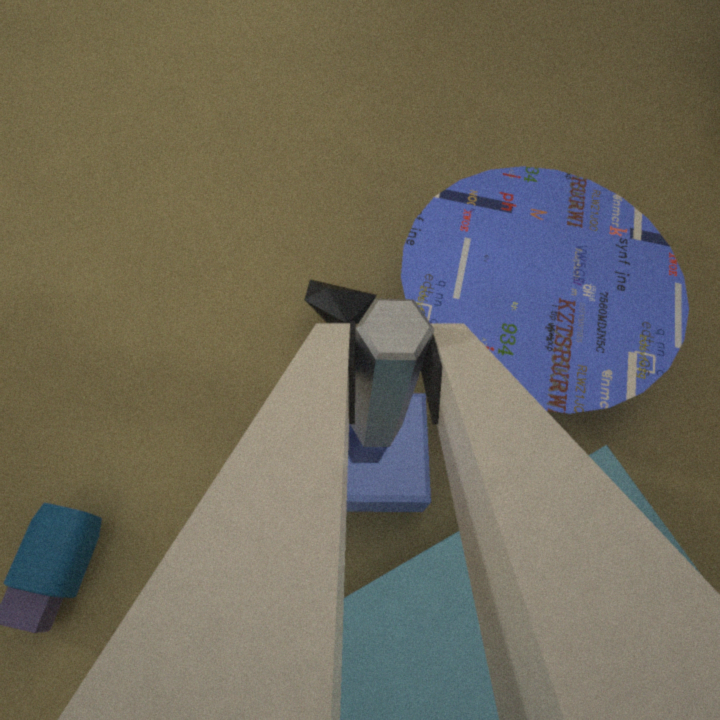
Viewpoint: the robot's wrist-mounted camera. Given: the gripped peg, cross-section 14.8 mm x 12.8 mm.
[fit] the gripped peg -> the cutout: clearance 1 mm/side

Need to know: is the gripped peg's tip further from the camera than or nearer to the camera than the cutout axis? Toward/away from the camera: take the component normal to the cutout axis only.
Nearer
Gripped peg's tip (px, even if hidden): (376, 426)
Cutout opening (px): (365, 440)
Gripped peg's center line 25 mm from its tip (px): (382, 395)
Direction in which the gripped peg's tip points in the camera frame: [-0.03, 0.41, 0.91]
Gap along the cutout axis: 28.7 mm
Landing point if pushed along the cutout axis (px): (371, 452)
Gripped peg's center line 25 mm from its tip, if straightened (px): (382, 395)
